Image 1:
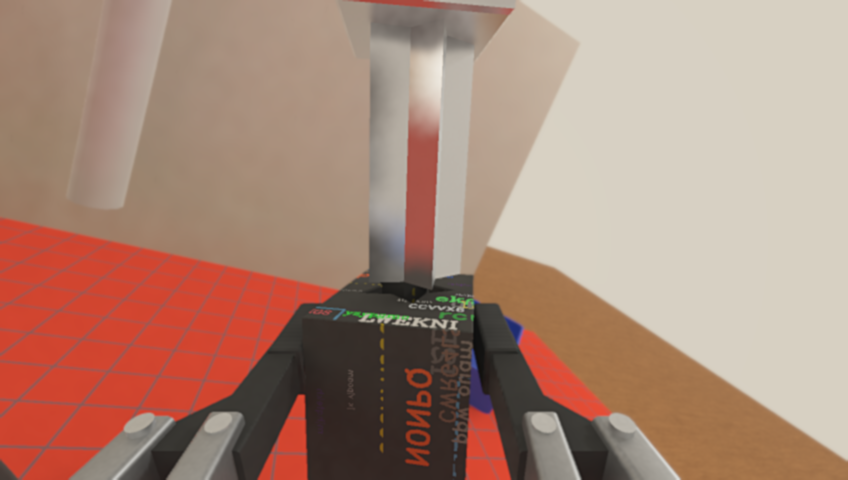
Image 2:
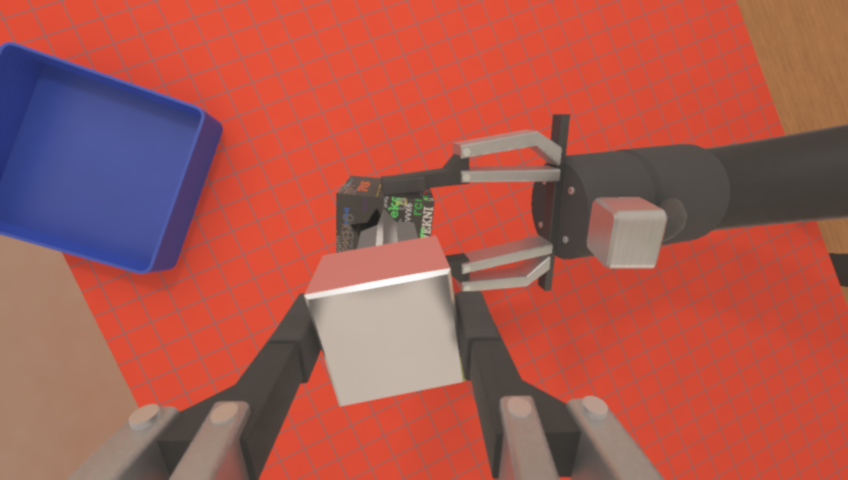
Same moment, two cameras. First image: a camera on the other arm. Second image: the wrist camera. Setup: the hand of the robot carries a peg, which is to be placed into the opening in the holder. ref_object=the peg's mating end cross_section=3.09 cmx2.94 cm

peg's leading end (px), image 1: (411, 273)
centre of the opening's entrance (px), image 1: (406, 286)
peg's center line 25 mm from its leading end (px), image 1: (413, 196)
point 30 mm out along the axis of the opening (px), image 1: (408, 202)
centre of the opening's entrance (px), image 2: (375, 234)
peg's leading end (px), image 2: (389, 235)
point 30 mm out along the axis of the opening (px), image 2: (371, 254)
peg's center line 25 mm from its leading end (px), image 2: (389, 251)
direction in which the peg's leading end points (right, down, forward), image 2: [-0.11, -0.34, 0.93]
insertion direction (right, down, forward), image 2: [-0.06, -0.36, 0.93]
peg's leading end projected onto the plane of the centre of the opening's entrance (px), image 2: (389, 230)
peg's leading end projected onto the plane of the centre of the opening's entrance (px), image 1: (410, 294)
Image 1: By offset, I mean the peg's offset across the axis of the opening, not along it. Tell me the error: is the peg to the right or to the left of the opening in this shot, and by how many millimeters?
To the right, 1.5 millimeters
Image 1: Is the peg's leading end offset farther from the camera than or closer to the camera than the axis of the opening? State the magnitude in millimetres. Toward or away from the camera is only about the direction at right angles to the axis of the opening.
8.6 mm closer
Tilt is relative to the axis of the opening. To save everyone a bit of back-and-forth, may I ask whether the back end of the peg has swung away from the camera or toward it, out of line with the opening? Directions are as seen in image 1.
Toward
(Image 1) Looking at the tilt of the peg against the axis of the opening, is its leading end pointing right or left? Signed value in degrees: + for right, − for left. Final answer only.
-0.7
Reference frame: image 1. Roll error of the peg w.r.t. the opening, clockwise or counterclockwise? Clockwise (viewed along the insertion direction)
counterclockwise
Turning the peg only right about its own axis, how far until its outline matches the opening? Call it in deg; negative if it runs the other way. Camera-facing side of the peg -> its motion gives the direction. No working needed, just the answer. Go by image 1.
-14.0
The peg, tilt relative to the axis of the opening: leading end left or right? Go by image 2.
left
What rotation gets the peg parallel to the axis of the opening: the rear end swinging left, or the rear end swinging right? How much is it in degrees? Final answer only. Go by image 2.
2.5° left
